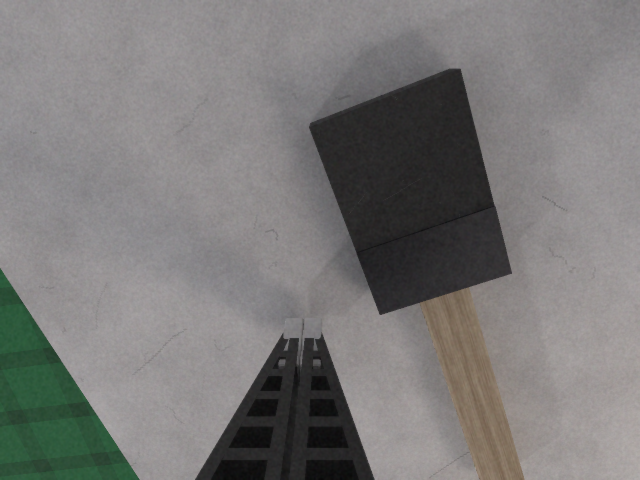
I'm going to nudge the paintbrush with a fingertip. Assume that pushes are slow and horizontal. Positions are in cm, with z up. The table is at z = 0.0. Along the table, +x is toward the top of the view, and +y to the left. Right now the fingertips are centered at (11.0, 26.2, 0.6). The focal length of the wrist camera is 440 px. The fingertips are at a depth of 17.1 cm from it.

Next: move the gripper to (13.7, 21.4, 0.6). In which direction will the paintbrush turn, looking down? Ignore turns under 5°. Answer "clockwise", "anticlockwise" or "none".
clockwise

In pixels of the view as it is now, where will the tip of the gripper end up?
(434, 270)
